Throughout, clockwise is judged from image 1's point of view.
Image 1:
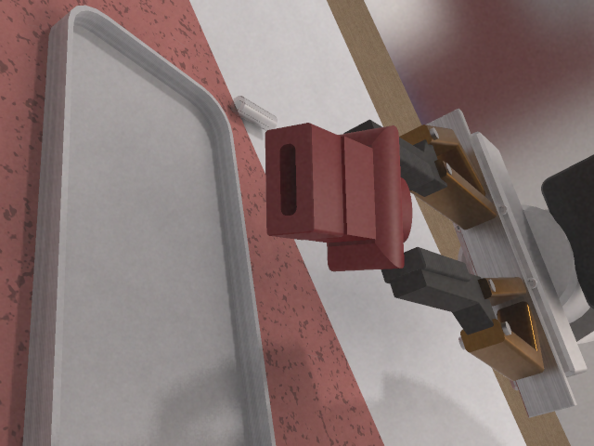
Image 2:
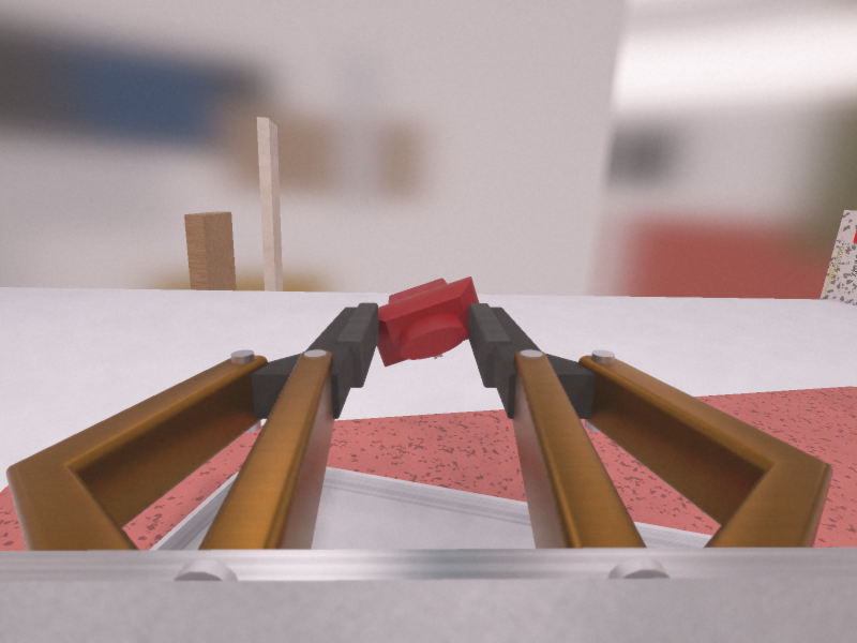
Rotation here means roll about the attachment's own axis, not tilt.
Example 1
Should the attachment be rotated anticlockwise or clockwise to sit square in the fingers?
anticlockwise
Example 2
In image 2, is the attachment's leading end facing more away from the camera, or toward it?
away
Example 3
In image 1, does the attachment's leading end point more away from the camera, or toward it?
toward
